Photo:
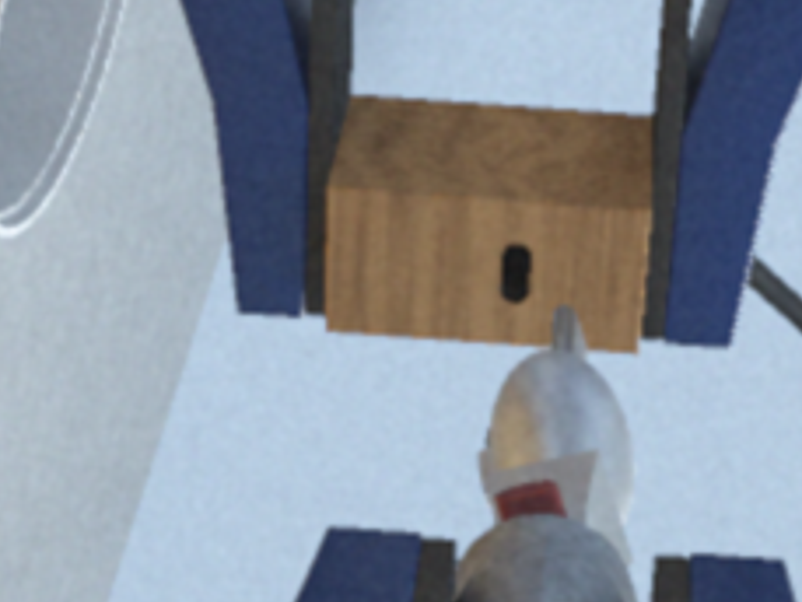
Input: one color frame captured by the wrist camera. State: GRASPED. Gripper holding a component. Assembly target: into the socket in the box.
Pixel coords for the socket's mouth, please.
[515, 273]
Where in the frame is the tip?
[570, 332]
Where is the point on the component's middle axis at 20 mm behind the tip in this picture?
[560, 470]
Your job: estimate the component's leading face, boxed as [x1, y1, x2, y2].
[553, 303, 587, 361]
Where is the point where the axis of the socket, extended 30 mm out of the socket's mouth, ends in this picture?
[490, 505]
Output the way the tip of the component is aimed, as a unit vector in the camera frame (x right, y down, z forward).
[0.04, -0.36, 0.93]
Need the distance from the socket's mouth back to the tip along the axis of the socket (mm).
10
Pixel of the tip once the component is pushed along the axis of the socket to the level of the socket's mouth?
[575, 260]
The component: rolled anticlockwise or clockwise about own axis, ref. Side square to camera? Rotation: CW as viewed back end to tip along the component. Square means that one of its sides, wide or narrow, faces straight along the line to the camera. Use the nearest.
anticlockwise
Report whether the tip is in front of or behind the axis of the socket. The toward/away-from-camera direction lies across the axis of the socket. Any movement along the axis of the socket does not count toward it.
in front
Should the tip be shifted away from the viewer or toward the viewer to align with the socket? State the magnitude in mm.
2 mm away
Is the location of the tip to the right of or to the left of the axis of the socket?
right
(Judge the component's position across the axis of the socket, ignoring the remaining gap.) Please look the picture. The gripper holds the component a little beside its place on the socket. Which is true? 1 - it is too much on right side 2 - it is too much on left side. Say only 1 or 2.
1
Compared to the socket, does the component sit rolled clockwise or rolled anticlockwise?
anticlockwise
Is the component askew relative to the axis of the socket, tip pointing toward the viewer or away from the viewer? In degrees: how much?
5° away
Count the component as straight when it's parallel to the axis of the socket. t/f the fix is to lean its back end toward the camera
false
